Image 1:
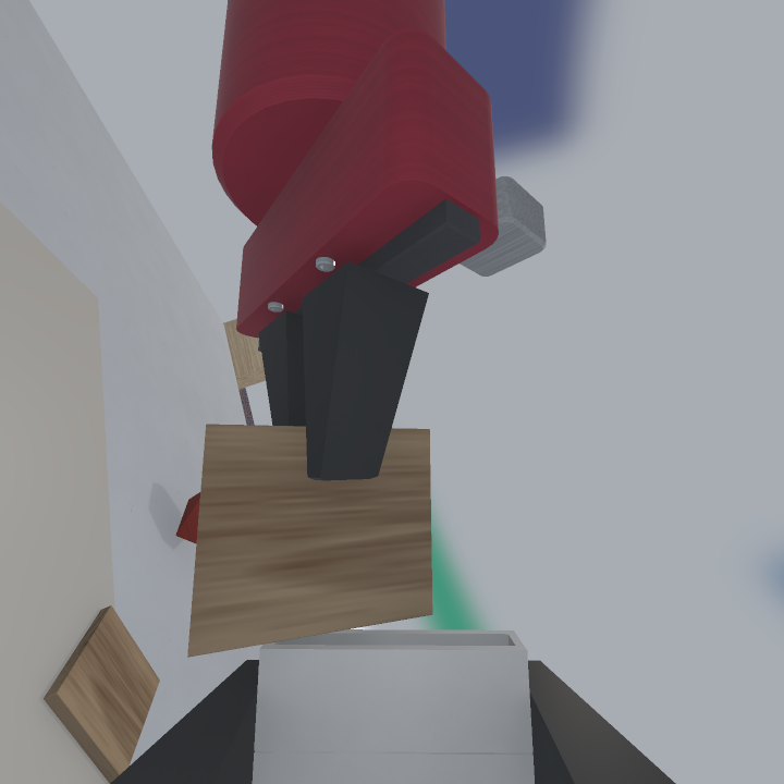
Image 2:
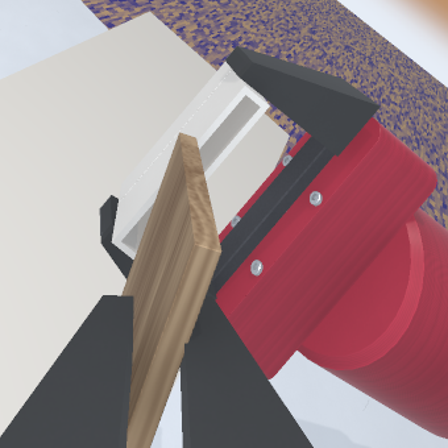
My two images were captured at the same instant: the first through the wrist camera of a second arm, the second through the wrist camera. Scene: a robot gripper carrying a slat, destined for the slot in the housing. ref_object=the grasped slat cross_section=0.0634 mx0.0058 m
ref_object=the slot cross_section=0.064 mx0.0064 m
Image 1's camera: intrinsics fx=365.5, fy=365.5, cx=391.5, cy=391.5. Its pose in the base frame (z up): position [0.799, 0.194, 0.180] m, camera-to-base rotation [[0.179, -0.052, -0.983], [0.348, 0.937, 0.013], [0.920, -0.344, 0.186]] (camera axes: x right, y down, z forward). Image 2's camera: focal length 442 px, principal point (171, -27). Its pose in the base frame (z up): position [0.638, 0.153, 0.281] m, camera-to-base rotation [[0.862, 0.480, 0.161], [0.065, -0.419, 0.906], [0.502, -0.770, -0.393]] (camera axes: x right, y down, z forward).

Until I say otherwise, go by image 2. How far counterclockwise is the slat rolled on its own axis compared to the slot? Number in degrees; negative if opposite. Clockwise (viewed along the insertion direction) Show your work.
Across its leading end, its midline runs from (147, 222) to (164, 227)
Matched to the slot, that would run from (148, 219) to (162, 230)
So it's rolled about 21° counterclockwise
Answer: +21

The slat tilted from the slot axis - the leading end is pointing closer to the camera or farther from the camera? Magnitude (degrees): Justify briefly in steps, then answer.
If it were straight, the slat would be seen about 32° from end-on
It's seen about 33° from end-on
Its back end leans 33 - 32 = 1° farther from the camera, so its leading end points closer to the camera
Answer: closer, 1°

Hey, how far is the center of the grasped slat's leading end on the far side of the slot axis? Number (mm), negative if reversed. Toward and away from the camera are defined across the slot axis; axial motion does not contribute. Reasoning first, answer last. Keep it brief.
Image 2: leading end at (155, 225), slot at (190, 174)
Image 1: leading end at (322, 629), slot at (393, 639)
Let g be the gap along the axis, d the offset away from image 2's camera, and s the offset to the right in image 2
s ≈ -12.4 mm
In image 2 it looks 13.4 mm out along the axis: 0.46 g + 0.89 d + 0.08 s = 13.4
In image 1 it looks 2.2 mm out along the axis: 0.91 g - 0.28 d - 0.3 s = 2.2
Solving: g = 2.9 mm, d = 14.7 mm
Answer: +14.7

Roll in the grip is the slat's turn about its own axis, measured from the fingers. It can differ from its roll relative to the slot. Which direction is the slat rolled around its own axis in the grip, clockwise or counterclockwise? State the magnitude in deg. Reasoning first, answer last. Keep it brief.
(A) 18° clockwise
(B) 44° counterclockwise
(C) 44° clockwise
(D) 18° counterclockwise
Across its leading end, its midline runs from (147, 222) to (164, 227)
Square in the fingers, that would run from (146, 225) to (164, 225)
So it's rolled about 18° clockwise
Answer: A

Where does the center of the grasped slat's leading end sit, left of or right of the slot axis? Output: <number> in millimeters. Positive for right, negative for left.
-12.4

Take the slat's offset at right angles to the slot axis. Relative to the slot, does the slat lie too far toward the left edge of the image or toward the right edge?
It lies too far toward the left edge.

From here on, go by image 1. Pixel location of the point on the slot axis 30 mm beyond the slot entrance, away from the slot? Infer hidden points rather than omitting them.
(393, 523)

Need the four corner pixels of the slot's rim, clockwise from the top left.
(278, 632), (508, 634), (515, 645), (271, 644)

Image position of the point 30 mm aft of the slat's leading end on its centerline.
(325, 513)

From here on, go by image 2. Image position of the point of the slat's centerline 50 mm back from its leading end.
(156, 371)

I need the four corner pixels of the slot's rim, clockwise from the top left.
(245, 94), (260, 107), (135, 253), (120, 241)

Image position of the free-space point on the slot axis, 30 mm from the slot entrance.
(198, 231)

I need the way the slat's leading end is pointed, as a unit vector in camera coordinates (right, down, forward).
[-0.04, -0.05, 1.00]

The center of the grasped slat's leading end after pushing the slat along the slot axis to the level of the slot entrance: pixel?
(155, 220)

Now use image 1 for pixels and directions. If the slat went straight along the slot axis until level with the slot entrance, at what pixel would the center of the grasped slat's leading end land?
(321, 640)

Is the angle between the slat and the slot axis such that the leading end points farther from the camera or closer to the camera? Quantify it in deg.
farther, 1°

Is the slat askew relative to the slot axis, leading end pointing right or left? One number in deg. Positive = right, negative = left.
0
